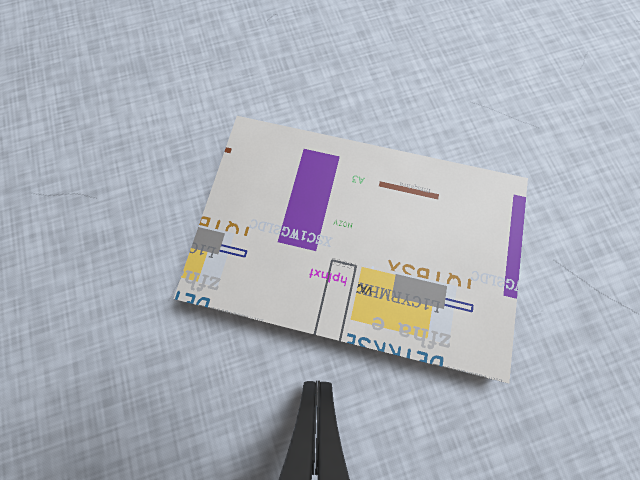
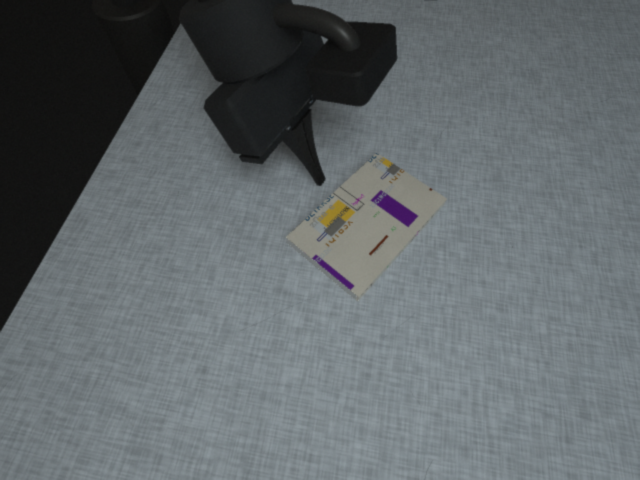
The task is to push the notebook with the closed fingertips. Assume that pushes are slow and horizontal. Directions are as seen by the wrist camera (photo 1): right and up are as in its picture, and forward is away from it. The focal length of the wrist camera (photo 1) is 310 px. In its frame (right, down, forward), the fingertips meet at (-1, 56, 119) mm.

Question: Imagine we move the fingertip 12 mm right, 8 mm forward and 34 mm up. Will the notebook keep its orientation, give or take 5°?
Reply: Yes

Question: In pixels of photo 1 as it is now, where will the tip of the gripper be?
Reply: (345, 293)
